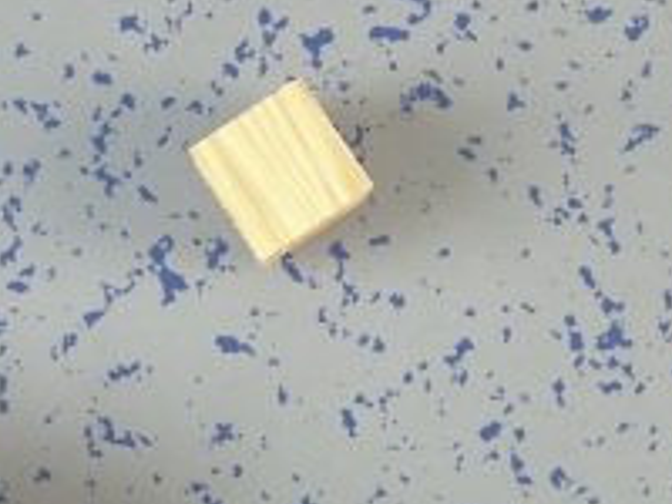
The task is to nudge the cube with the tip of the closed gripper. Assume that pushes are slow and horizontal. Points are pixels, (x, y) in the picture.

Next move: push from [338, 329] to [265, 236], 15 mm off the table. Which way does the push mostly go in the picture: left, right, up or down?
up

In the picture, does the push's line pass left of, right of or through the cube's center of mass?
Left of it

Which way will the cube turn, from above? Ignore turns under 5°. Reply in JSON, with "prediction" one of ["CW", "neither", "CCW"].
{"prediction": "CW"}
